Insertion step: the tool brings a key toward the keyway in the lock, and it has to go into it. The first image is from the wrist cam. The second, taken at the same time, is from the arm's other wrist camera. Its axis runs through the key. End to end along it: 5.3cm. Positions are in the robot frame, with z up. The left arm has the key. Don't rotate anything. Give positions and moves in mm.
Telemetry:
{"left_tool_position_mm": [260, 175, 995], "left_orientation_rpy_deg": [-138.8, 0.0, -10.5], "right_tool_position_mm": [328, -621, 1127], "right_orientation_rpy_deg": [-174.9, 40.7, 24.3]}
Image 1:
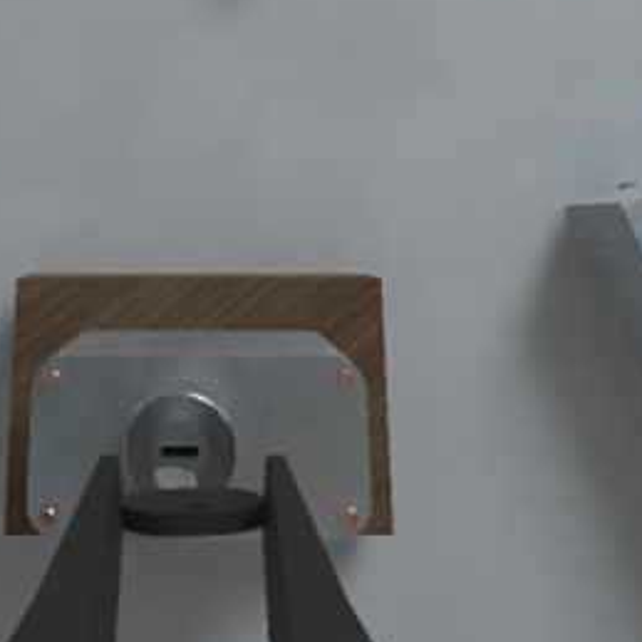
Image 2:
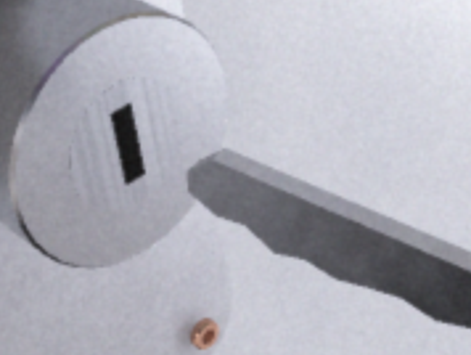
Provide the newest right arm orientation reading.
[-174.9, 40.7, 24.3]
